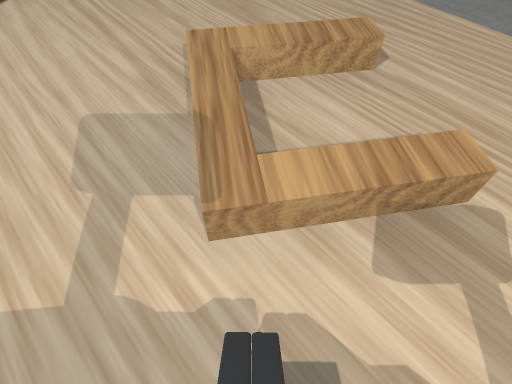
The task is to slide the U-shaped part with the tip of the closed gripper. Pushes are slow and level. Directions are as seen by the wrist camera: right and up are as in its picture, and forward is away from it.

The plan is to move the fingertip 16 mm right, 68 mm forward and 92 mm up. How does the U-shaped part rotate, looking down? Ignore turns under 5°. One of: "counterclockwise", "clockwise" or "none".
none

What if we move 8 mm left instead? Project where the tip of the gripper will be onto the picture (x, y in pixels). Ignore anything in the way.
(229, 351)
